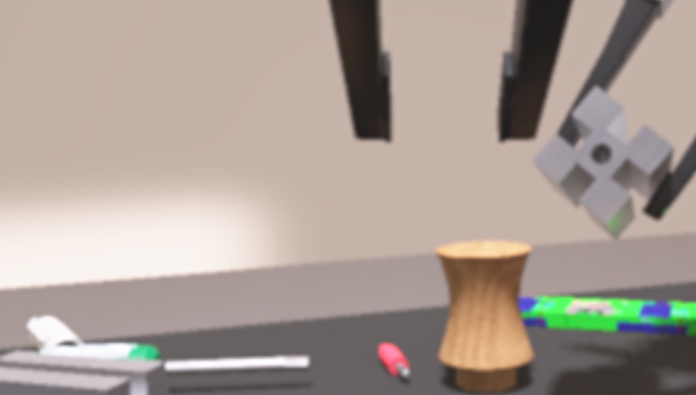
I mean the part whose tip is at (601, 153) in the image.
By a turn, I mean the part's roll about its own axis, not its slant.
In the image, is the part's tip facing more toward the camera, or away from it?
Toward
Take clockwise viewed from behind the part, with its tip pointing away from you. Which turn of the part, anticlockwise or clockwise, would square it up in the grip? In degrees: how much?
8 degrees clockwise
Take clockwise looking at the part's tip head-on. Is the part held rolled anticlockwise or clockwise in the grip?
Clockwise
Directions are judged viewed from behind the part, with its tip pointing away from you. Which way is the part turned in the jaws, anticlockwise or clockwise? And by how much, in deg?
8 degrees anticlockwise
